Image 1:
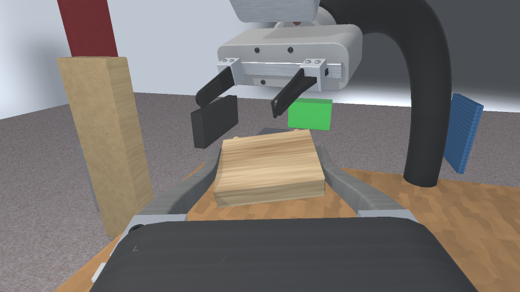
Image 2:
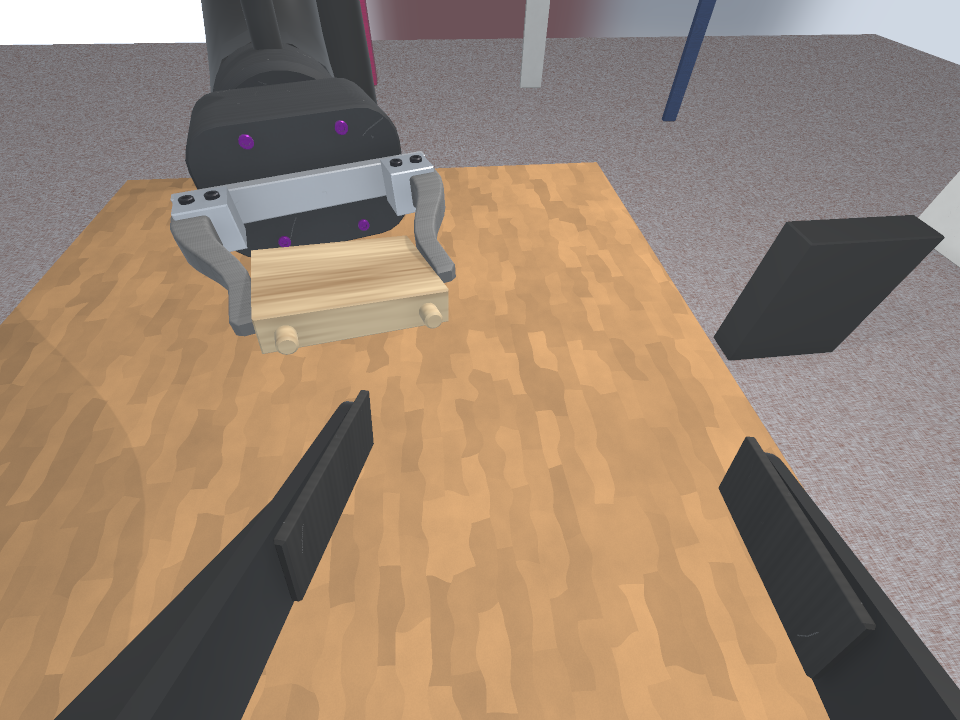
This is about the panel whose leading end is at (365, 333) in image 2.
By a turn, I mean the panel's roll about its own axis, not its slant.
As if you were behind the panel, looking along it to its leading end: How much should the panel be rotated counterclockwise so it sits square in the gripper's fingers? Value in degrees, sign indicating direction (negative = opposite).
-7.4
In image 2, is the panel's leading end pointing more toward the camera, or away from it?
toward
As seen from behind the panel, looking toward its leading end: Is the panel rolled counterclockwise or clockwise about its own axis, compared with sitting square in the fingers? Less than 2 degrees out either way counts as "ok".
counterclockwise
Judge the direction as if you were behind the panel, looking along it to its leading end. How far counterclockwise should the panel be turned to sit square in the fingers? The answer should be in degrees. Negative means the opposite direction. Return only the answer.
-7.4
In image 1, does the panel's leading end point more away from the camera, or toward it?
away
